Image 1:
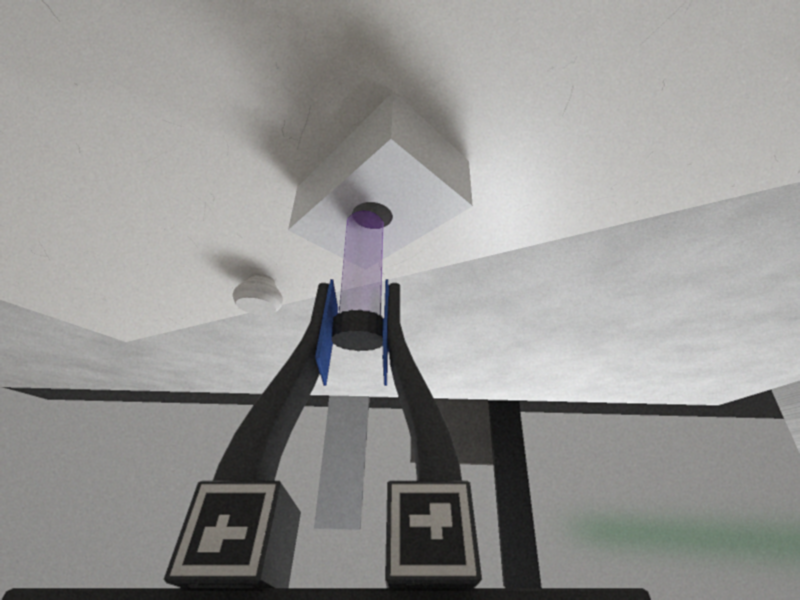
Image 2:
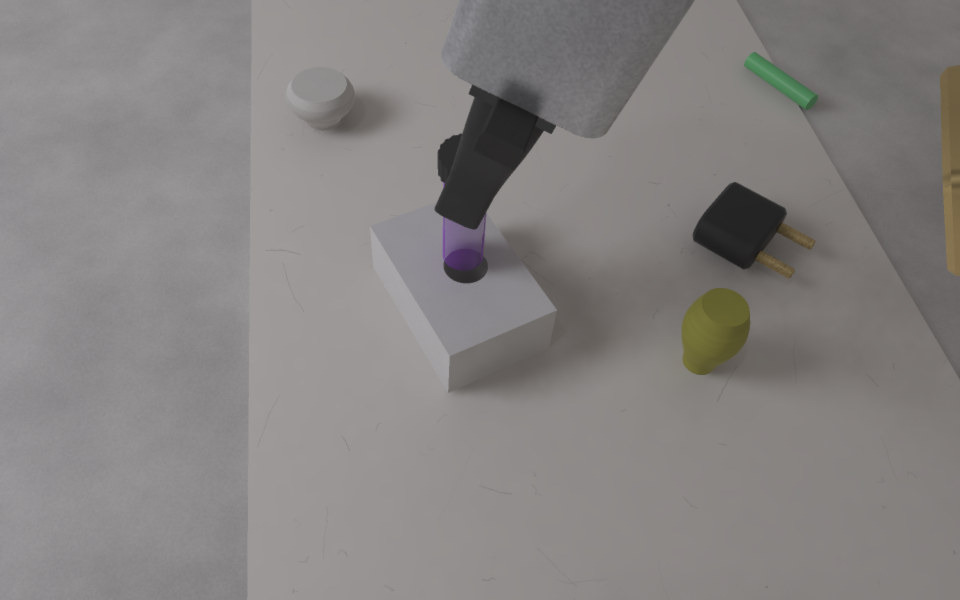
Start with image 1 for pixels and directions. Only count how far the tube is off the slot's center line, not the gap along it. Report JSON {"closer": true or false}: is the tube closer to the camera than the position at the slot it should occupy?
{"closer": false}
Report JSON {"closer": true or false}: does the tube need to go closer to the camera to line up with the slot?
{"closer": true}
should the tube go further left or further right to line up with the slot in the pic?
further right
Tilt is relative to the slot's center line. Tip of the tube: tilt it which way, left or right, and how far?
1.7° to the right
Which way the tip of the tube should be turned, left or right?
It should be turned to the right.
